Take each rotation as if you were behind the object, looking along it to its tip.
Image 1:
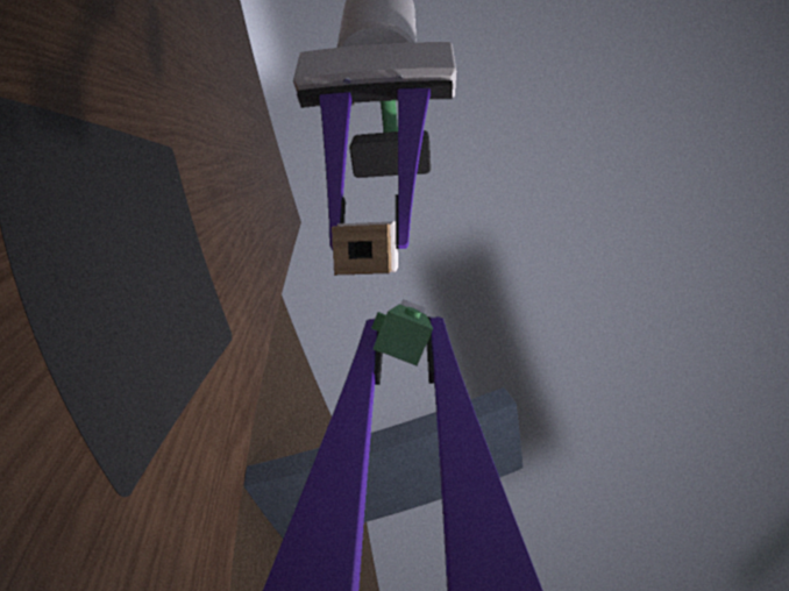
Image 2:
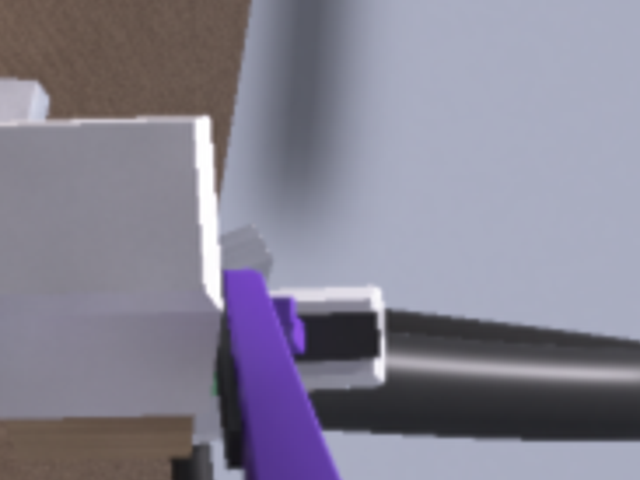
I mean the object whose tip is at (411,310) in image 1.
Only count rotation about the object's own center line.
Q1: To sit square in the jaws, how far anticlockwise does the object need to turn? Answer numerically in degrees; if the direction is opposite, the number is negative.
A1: 23
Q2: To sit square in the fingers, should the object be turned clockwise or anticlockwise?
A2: Anticlockwise
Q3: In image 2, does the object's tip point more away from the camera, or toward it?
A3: Toward
